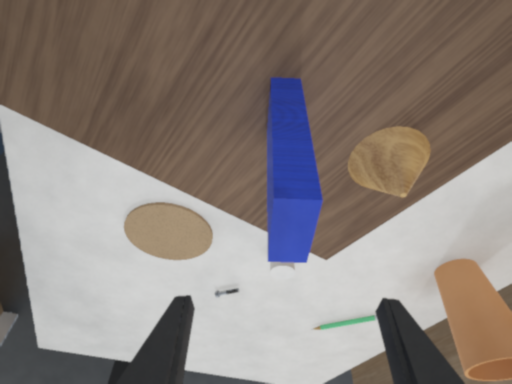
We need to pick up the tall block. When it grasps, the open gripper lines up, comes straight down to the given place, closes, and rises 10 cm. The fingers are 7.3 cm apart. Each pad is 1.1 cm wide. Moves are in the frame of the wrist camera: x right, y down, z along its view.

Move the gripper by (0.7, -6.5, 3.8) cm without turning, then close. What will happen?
It's held firmly, and lifts cleanly.

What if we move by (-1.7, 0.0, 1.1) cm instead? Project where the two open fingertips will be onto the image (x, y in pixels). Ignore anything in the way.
(158, 291) and (328, 293)

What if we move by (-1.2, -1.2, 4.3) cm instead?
(187, 251) and (325, 253)
